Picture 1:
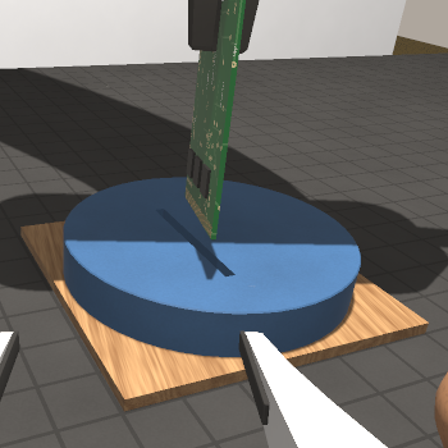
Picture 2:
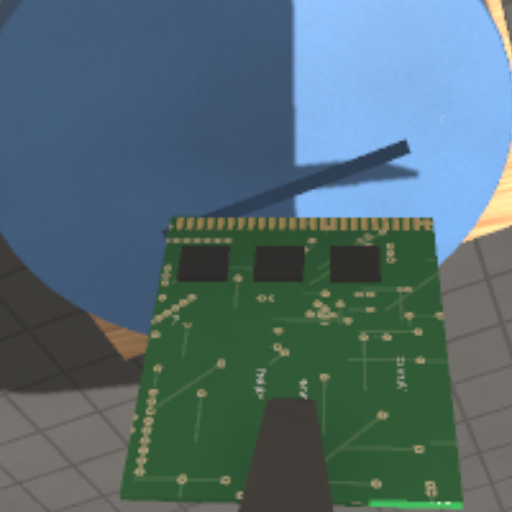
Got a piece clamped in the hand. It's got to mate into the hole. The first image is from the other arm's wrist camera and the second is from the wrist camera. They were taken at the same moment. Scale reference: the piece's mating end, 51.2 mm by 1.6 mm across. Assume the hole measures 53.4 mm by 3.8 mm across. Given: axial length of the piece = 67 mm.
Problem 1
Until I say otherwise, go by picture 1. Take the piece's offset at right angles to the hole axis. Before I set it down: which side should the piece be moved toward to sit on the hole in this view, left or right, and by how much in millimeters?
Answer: Left, 2 millimeters

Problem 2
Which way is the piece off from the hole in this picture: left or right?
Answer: right

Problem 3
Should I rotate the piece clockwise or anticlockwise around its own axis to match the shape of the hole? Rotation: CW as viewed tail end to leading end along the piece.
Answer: anticlockwise

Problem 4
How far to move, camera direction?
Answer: 2 mm away from the camera.

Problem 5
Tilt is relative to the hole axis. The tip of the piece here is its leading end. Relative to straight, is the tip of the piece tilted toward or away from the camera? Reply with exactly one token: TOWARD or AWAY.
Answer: TOWARD

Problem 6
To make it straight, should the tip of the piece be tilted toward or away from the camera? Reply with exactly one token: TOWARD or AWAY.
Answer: AWAY

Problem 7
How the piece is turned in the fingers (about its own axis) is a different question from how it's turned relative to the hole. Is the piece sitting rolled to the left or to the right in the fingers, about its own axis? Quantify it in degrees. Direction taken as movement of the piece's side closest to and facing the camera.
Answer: 0.0°
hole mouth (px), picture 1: (191, 239)
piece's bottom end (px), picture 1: (198, 216)
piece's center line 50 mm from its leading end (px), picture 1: (216, 60)
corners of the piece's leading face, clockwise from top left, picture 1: (185, 197), (189, 197), (215, 239), (210, 239)
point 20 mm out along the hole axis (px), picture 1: (197, 186)
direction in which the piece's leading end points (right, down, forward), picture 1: [-0.07, 0.92, 0.38]
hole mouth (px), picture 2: (283, 193)
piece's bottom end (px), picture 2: (300, 219)
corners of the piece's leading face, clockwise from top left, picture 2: (174, 216), (429, 217), (429, 223), (175, 222)
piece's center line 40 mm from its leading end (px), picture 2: (294, 370)
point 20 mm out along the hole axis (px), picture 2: (295, 259)
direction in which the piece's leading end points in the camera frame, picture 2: [0.06, -0.71, 0.70]
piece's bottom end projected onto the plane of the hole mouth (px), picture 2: (294, 187)
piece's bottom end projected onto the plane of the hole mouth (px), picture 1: (195, 242)

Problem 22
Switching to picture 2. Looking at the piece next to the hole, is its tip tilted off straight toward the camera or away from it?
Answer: Its tip is tilted off away from the camera.

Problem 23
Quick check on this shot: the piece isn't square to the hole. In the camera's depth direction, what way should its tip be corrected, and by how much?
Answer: Toward the camera, 2.7°
